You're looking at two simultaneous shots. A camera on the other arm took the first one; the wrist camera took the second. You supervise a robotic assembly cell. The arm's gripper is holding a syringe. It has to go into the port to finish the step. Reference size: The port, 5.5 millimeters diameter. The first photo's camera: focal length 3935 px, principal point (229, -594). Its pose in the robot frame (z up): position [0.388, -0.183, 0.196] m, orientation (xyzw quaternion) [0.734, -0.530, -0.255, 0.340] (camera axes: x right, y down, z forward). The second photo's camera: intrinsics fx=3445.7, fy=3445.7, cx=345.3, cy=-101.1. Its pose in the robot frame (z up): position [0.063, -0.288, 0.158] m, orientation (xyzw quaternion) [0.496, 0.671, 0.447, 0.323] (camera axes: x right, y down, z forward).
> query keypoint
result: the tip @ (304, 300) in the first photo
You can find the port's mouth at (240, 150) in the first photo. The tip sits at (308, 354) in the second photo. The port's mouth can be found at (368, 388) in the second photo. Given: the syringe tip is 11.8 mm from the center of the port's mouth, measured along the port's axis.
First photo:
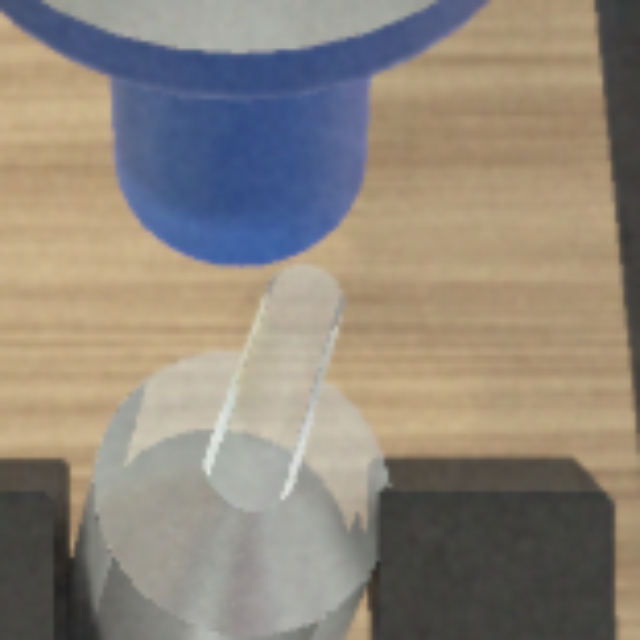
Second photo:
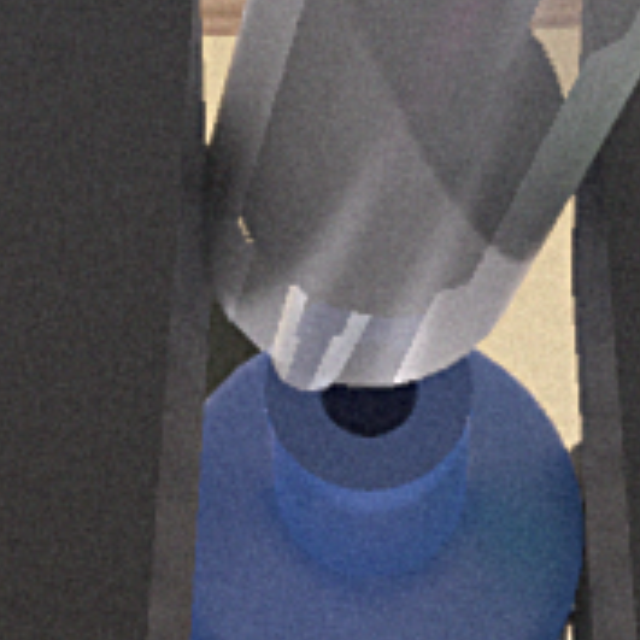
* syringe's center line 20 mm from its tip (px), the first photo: (247, 476)
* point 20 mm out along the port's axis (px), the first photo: (240, 342)
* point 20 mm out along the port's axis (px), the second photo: (366, 273)
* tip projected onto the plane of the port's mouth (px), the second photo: (313, 418)
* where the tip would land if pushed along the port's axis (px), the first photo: (308, 184)

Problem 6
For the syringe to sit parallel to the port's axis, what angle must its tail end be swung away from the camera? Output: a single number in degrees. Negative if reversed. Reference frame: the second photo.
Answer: 1

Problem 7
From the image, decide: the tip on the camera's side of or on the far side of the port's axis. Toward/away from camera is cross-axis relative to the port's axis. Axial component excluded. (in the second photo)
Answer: camera's side

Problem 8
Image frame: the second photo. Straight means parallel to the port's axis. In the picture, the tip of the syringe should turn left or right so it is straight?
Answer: right

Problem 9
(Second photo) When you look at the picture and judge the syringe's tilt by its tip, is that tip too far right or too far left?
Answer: The tip is too far left.

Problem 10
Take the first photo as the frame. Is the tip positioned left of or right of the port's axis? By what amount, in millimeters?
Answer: 3 mm right

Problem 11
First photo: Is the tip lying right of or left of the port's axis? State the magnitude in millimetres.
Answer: 3 mm right
